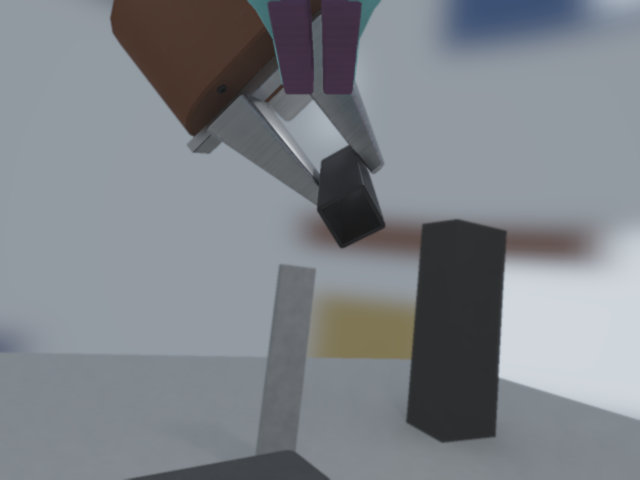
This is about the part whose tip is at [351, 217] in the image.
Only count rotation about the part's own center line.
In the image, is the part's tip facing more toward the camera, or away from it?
Toward
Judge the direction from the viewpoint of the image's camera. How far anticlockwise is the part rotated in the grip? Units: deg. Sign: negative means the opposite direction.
-11
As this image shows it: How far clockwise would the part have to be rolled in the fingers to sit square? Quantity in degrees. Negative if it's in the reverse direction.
-11
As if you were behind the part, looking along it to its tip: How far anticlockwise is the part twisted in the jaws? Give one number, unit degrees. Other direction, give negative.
11
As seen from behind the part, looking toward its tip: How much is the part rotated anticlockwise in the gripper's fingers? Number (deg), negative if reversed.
11
